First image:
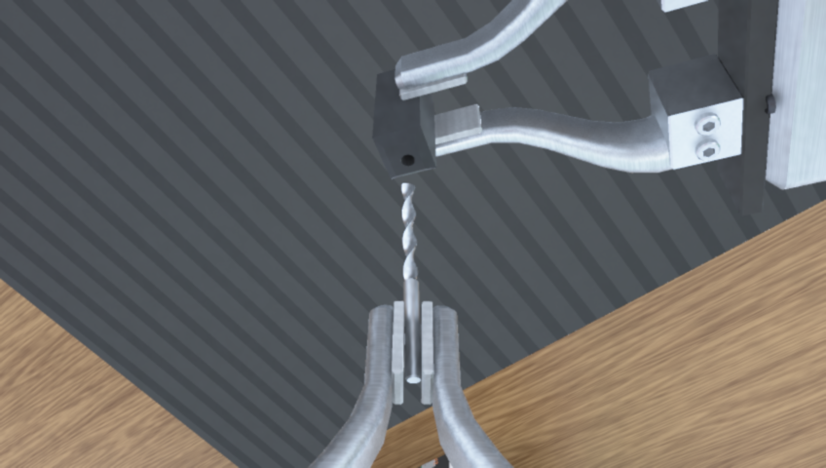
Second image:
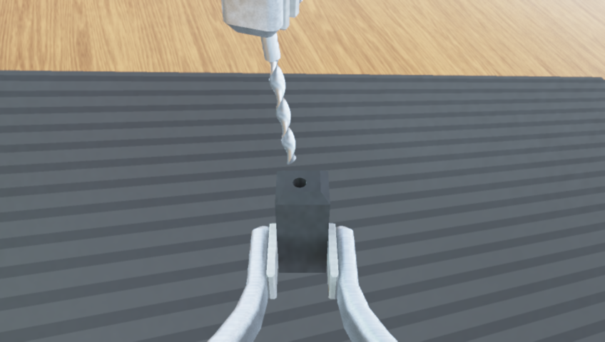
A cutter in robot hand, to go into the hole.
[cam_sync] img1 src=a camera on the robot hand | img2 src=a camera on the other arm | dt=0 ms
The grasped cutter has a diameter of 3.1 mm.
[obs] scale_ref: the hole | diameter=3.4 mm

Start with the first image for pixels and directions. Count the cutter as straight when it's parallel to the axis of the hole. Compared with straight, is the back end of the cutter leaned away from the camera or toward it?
Away from the camera

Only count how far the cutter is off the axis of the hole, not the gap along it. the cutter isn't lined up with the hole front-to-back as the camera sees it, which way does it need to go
forward, toward the camera

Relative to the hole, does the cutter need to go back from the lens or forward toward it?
Forward toward the lens, 1.9 mm.

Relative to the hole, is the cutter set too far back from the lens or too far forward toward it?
Too far back from the lens, 1.9 mm.

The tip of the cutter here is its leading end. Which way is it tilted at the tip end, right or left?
left

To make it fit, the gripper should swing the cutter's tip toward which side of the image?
Right
